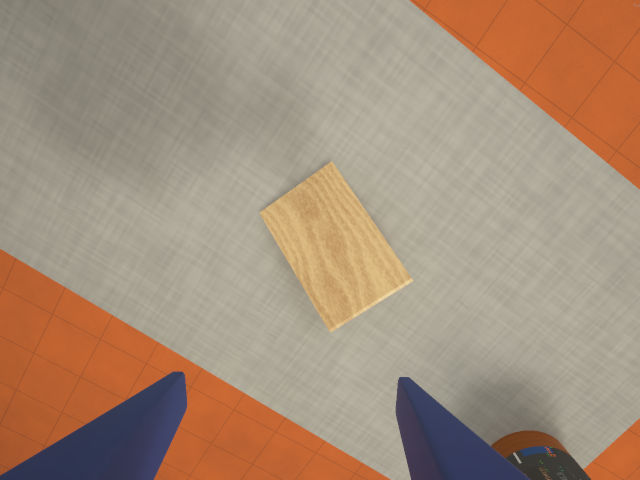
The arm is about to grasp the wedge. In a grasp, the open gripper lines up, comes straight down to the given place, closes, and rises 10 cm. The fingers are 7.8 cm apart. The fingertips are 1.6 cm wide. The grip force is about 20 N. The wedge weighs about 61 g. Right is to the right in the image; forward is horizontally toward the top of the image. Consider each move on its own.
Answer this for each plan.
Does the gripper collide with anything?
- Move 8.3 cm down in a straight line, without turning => Yes
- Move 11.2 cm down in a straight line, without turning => Yes
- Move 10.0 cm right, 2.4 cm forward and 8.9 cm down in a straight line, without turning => Yes
